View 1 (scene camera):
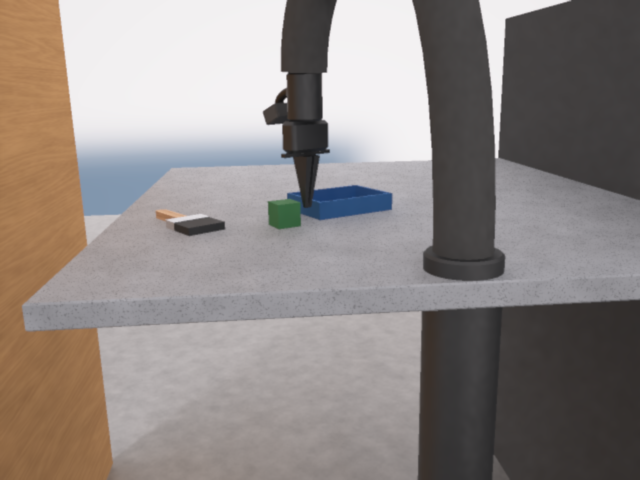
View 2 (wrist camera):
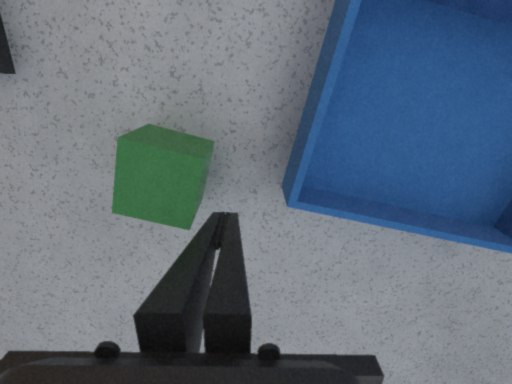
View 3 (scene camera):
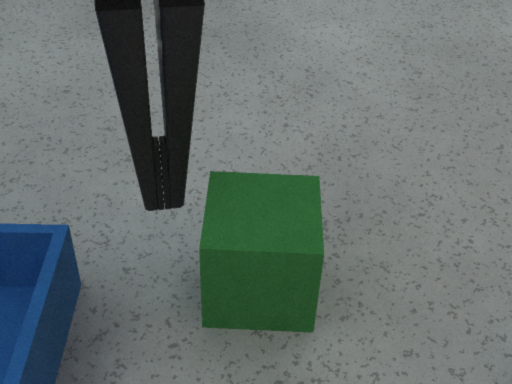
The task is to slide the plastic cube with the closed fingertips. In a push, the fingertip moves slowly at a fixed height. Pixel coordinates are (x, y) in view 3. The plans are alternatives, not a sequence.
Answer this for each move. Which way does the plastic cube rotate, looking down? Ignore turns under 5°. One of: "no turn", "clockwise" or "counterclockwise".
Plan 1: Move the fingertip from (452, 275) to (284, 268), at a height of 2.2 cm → clockwise
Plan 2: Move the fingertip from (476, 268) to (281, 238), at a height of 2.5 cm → no turn
